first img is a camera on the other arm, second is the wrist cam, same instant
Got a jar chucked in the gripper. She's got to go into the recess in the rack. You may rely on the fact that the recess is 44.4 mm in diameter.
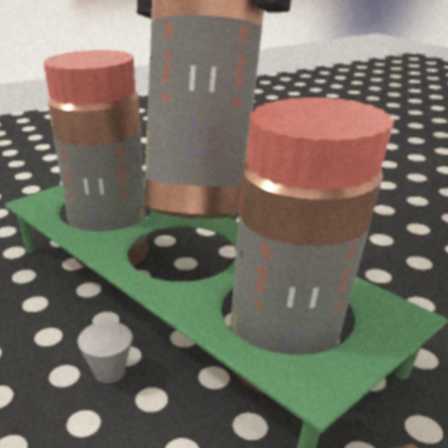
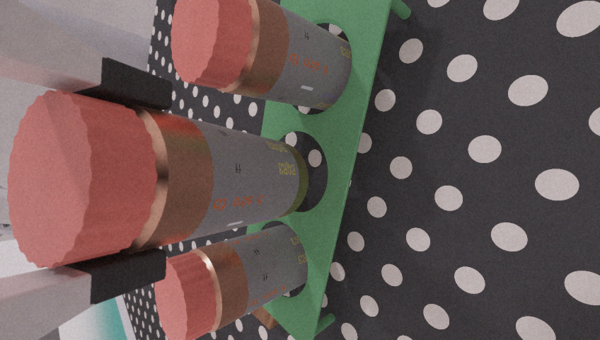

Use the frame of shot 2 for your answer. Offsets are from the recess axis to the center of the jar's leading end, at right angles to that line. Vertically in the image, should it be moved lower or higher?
Higher

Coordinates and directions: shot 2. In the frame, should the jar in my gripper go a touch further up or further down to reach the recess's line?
up

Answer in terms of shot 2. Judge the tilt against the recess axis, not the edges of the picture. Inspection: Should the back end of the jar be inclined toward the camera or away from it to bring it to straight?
The back end should be inclined 17.3° away from the camera.

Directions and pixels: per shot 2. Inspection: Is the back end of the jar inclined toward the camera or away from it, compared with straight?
The back end is inclined 17.3° toward the camera.

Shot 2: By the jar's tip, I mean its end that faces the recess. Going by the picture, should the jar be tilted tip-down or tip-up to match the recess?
tip-up

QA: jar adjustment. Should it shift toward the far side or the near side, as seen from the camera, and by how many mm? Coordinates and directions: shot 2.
Far side, 2.9 mm

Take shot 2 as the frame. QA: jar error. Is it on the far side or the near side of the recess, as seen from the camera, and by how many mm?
Near side, 2.9 mm
